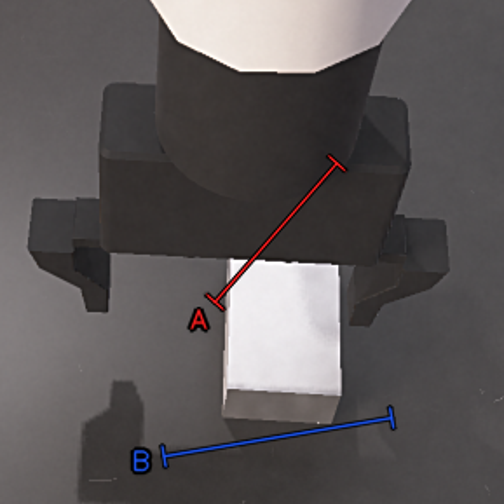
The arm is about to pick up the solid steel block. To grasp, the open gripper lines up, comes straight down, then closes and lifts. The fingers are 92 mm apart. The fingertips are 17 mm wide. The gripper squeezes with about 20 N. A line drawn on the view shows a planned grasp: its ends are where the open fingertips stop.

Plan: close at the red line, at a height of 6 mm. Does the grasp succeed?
No.
